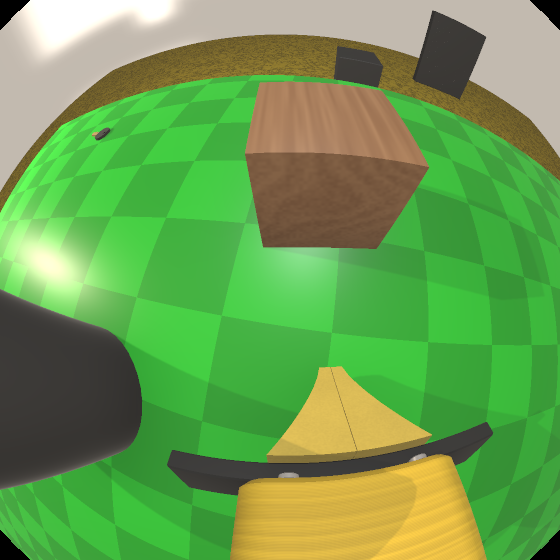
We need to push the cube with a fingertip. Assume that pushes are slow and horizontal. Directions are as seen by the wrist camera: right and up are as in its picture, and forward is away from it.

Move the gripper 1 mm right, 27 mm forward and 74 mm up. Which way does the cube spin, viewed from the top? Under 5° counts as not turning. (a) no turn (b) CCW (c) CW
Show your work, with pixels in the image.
The push goes from (329, 372) to (321, 213).
In the image, it goes mostly up.
The center of mass is at (324, 163). Projected to the push's height, it's at (319, 195).
The push's line passes through the center of mass.
Pushing up, through the center of mass, slides it with almost no turn.
Answer: a
